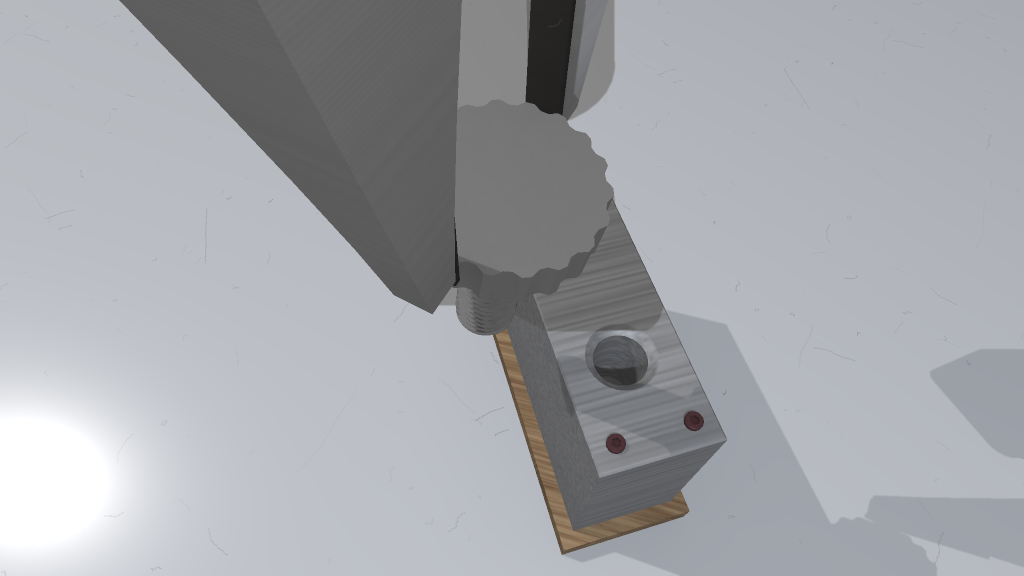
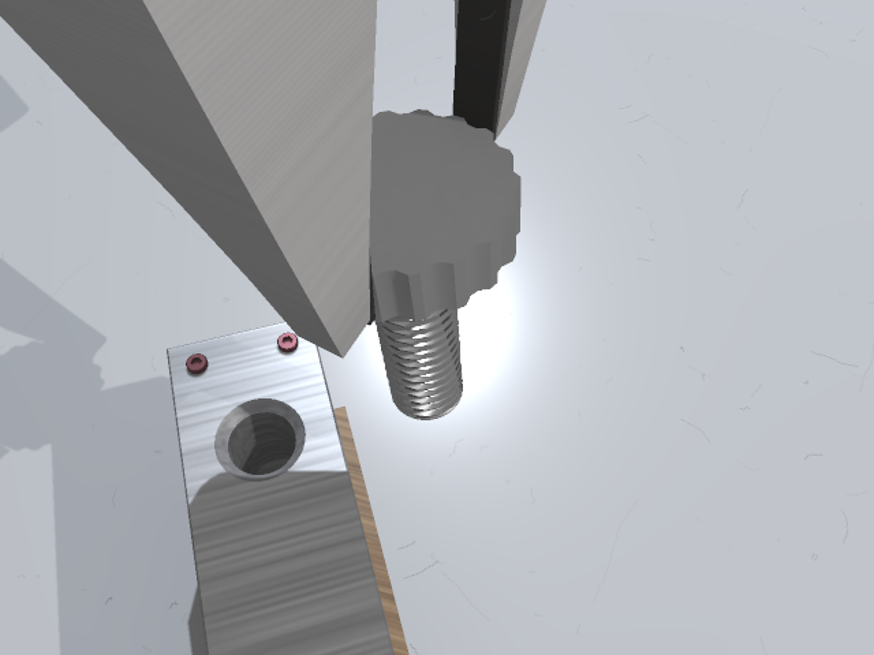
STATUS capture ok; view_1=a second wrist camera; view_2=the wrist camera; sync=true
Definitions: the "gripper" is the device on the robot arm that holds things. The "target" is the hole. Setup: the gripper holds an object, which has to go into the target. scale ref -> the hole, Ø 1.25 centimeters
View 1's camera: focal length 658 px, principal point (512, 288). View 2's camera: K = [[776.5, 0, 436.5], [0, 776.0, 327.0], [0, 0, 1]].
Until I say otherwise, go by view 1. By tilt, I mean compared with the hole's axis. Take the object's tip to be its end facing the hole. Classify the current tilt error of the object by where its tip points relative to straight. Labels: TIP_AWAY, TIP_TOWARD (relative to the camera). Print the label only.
TIP_AWAY
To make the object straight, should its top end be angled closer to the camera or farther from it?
It should be angled farther from the camera.
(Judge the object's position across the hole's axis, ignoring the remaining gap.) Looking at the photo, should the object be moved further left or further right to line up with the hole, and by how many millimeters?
Further right, 30 mm
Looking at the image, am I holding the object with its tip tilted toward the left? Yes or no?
Yes
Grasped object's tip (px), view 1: (485, 308)
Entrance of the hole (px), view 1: (621, 356)
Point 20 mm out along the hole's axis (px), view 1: (638, 312)
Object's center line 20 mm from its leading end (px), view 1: (494, 262)
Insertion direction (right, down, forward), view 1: [-0.02, 0.52, 0.85]
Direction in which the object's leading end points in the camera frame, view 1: [-0.12, 0.42, 0.90]
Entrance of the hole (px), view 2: (260, 438)
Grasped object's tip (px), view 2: (427, 390)
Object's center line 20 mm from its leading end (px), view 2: (416, 312)
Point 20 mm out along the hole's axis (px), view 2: (239, 389)
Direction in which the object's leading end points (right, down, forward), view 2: [0.07, 0.61, 0.79]
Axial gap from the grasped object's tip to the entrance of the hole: 20 mm
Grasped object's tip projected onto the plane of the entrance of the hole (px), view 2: (425, 440)
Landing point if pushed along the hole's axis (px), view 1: (486, 354)
